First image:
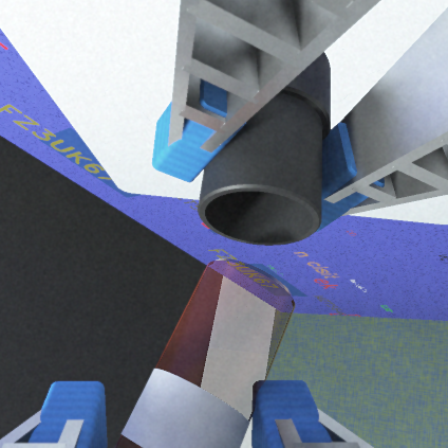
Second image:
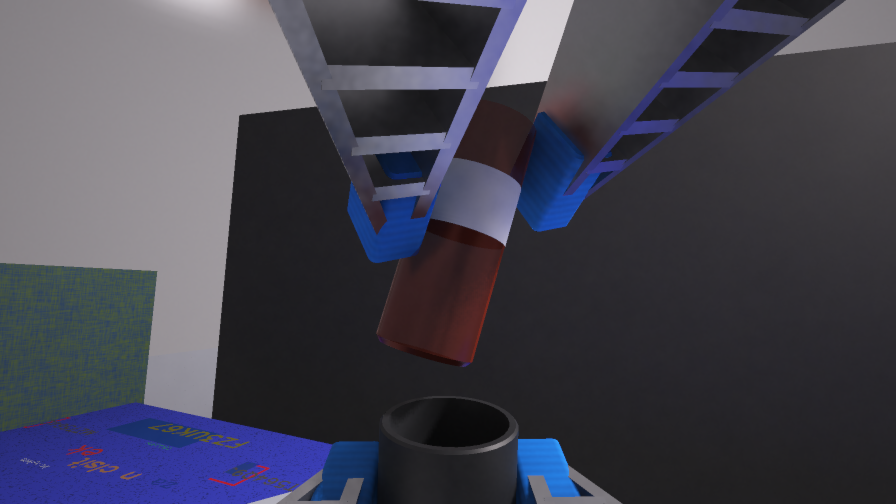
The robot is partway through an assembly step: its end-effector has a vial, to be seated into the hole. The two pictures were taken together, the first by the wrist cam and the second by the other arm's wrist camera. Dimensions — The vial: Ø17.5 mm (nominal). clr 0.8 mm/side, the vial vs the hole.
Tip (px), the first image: (251, 282)
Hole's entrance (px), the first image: (257, 219)
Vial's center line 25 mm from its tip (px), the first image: (192, 414)
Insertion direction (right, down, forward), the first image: [0.18, -0.84, 0.52]
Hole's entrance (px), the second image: (449, 419)
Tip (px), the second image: (422, 352)
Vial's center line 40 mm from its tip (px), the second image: (485, 142)
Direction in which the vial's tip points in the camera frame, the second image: [-0.28, 0.95, -0.13]
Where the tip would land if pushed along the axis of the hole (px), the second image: (421, 401)
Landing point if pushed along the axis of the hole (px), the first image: (255, 240)

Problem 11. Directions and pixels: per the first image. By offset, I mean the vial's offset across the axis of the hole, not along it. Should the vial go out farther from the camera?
No

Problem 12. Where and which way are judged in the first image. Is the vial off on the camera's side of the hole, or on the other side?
the other side

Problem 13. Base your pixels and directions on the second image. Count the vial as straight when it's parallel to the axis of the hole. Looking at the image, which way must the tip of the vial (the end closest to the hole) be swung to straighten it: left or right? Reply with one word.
right

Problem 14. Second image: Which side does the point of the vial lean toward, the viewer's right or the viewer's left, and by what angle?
The viewer's left, 15°

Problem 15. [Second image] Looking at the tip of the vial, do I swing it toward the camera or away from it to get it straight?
Away

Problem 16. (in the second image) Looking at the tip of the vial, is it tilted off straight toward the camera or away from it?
Toward
